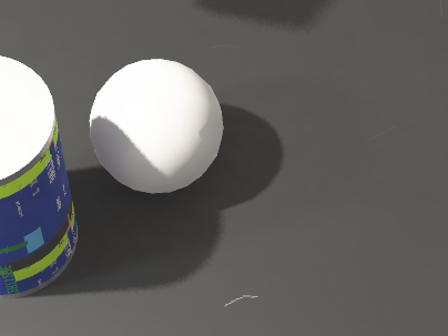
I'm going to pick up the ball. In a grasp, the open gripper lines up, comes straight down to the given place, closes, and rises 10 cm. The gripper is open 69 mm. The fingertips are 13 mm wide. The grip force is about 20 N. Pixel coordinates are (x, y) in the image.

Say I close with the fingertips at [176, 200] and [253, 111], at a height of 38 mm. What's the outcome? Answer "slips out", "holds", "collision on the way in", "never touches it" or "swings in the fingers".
slips out
